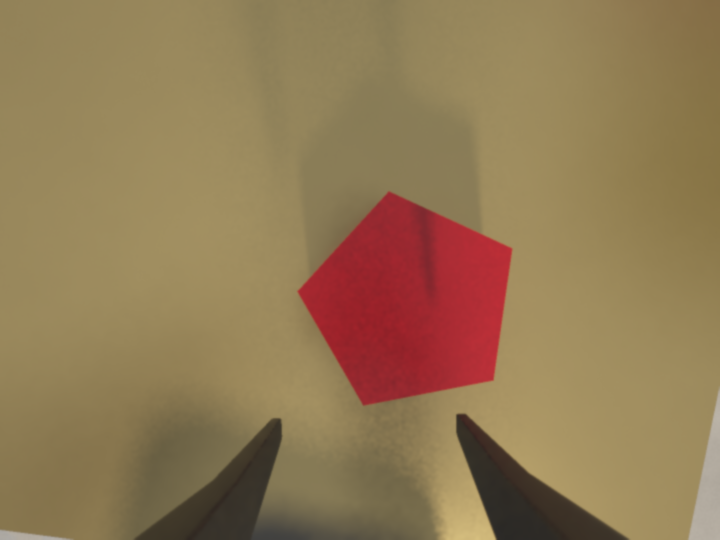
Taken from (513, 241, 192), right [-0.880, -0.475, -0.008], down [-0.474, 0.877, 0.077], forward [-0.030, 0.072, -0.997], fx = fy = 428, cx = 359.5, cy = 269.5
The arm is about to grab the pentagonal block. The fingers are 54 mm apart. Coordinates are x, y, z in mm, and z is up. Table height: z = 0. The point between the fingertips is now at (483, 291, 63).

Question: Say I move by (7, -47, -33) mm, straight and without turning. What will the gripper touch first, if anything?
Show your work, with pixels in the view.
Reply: Path of the gripper's tip: (368, 425) to (411, 273)
Height above the table: 63 mm to 30 mm
After 46 mm, a finger hits the pentagonal block at (479, 306).
Answer: The pentagonal block
